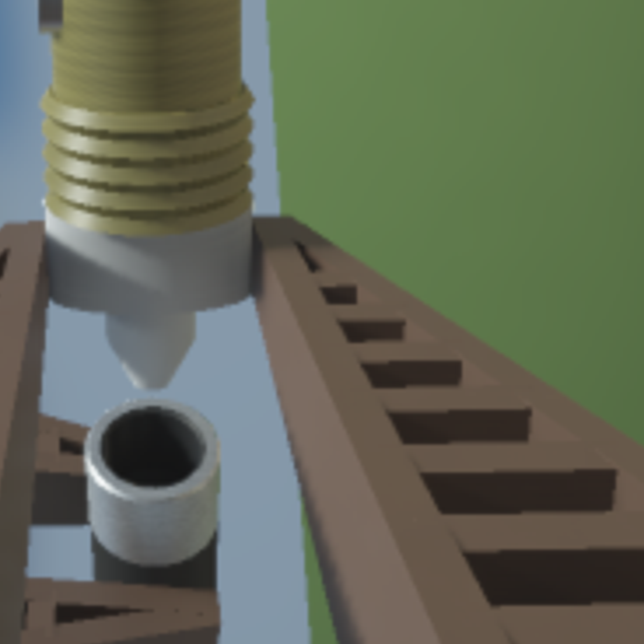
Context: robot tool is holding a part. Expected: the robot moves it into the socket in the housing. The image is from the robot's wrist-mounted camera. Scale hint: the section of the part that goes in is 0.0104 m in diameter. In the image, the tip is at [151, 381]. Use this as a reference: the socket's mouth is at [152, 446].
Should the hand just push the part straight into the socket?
Not yet. Tilt the part's rear end 16.1 degrees towards the camera, pivoting on its tip. Then slide it straight in.

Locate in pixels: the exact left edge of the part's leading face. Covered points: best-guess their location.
[133, 381]

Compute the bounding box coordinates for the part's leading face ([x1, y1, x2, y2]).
[133, 372, 170, 390]

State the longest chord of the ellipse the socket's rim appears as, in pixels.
96

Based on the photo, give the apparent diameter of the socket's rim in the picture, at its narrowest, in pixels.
75

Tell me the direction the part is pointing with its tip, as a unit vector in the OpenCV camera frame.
[0.03, 0.94, 0.33]

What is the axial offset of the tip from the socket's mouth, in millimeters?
11

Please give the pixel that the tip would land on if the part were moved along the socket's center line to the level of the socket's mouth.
[152, 445]
